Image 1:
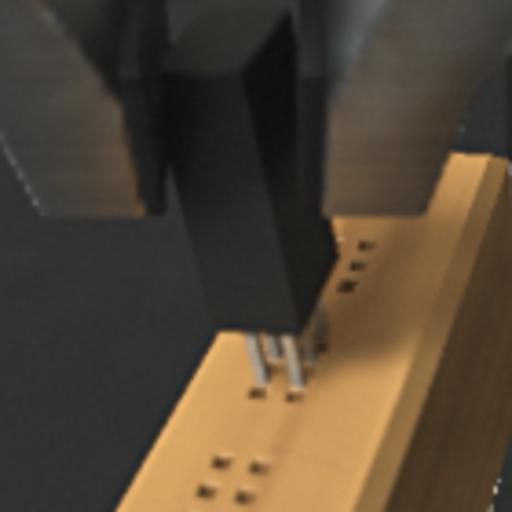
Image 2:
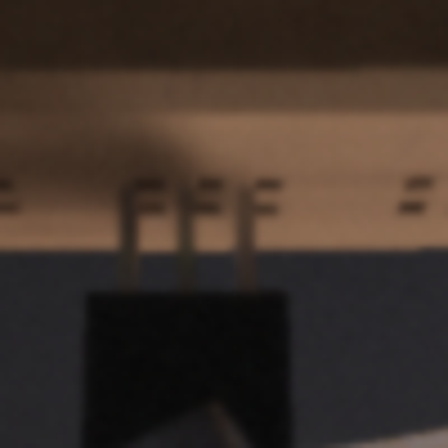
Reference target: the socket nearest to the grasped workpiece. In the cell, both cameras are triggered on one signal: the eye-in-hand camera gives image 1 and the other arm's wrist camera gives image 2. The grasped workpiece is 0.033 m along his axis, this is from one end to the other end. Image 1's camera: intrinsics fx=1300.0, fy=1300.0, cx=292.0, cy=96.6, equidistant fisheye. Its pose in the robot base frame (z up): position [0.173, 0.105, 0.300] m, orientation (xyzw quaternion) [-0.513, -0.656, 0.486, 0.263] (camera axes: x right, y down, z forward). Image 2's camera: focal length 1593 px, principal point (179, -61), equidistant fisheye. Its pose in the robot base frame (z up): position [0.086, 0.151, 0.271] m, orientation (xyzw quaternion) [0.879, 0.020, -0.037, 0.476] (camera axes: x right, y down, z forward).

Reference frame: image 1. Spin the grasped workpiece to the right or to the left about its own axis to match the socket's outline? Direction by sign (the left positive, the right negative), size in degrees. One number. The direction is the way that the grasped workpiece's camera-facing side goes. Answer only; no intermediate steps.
0
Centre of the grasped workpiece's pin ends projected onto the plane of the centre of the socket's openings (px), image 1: (294, 359)
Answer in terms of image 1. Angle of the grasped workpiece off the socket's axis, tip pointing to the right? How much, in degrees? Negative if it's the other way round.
1
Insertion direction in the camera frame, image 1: [0.17, 0.87, 0.46]
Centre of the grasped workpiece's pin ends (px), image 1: (294, 357)
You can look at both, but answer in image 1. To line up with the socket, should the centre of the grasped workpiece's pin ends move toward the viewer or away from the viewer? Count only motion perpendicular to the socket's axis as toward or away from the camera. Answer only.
Toward
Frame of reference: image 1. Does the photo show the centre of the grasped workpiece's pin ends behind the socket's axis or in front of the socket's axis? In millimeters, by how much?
1.2 mm behind
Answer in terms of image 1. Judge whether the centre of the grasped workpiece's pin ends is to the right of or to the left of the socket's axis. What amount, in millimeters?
0.6 mm right
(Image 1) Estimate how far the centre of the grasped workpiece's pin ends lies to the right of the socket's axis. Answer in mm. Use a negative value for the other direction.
0.6
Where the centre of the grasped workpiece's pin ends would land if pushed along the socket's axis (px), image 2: (186, 198)
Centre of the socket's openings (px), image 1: (289, 368)
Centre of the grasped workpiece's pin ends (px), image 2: (186, 201)
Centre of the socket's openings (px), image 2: (208, 198)
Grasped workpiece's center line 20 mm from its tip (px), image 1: (251, 175)
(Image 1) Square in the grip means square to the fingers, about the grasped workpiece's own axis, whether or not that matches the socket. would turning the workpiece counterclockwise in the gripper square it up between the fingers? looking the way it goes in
yes
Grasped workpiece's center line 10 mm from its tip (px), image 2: (187, 358)
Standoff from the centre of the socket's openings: 0.2 mm
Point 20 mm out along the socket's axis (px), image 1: (249, 185)
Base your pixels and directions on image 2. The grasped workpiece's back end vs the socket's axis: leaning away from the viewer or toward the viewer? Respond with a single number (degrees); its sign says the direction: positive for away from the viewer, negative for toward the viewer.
1
